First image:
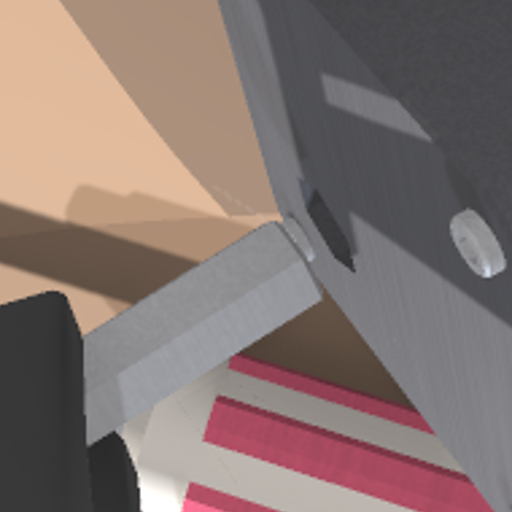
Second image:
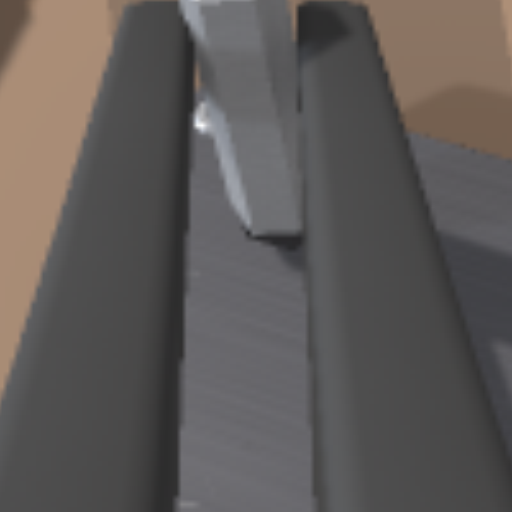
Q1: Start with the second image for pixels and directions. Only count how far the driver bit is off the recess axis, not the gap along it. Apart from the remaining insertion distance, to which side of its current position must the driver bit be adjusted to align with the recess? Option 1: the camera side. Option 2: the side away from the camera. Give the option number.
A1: 2

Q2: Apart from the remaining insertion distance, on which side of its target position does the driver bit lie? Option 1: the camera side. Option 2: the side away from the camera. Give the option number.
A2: 1

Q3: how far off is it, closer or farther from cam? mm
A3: closer, 1.4 mm

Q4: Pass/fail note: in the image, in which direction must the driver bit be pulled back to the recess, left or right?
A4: Right

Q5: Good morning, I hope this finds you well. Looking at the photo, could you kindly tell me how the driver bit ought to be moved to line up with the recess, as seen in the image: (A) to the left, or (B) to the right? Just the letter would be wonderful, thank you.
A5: B

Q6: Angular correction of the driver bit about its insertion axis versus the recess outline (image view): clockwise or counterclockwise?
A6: clockwise

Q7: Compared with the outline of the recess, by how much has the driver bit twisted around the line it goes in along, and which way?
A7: Anticlockwise, 22°.

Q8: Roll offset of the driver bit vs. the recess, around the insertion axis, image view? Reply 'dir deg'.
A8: ccw 22

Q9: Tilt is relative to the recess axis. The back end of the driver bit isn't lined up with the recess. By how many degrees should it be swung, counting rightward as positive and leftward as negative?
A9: +3°

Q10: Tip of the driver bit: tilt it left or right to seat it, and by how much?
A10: Left by 3°

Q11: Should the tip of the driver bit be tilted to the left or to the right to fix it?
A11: The tip should be tilted to the left.
